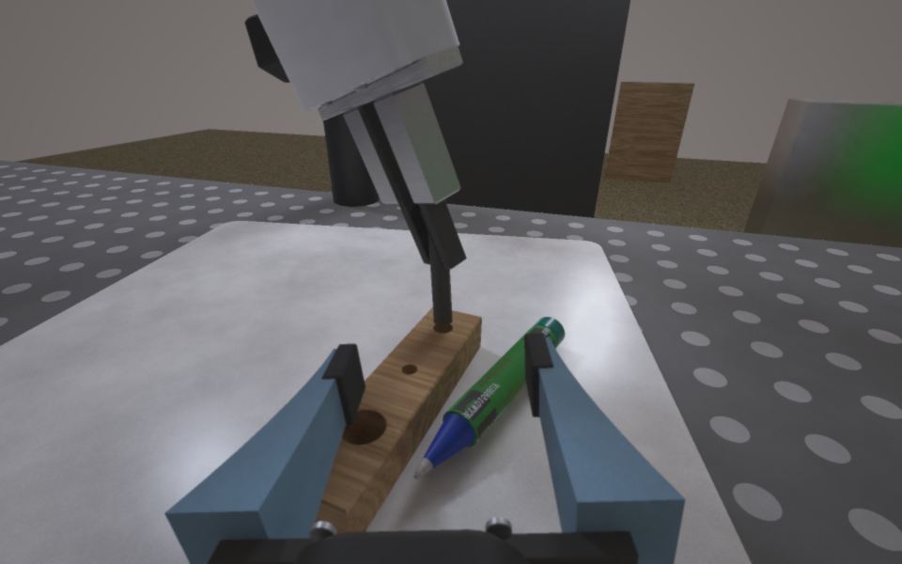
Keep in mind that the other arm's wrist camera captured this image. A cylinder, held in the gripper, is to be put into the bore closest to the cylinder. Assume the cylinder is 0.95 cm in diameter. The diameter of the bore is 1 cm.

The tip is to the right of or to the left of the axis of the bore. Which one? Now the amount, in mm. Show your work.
Tip at (443, 321), bore at (443, 327)
Gap along the axis ≈ 3.4 mm
Pushed straight in, it lands at (443, 327)
Its miss has a component of 0.1 px to the right
Scale that way ≈ 1.99 px/mm
Offset = 0.1 / 1.99 = 0.1 mm
Answer: Right, 0.1 mm
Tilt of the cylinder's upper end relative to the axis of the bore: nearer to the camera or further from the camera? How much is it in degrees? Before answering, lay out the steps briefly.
Tip at (443, 321)
20 mm back along its center line: (440, 282)
If it were straight, that would be at (443, 286)
The difference has a component of 4.6 px further from the camera
At about 0.95 px/mm, that's 4.6 / 0.95 = 4.8 mm
Its upper end leans asin(4.8 / 20) = 14° that way, so its tip points nearer to the camera
Answer: Further, 14°
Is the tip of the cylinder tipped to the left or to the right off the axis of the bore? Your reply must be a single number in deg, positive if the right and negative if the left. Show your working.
Tip at (443, 321)
20 mm back along its center line: (440, 282)
If it were straight, that would be at (443, 286)
The difference has a component of 2.5 px to the left
At about 2.07 px/mm, that's 2.5 / 2.07 = 1.2 mm
Its upper end leans asin(1.2 / 20) = 3° that way, so its tip points to the right
Answer: 3
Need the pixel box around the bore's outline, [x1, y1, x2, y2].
[433, 322, 453, 333]
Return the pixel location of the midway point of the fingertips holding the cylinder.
(444, 261)
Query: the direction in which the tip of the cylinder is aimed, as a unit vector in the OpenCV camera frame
[0.05, 0.97, 0.22]
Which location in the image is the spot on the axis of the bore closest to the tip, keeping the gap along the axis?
(443, 322)
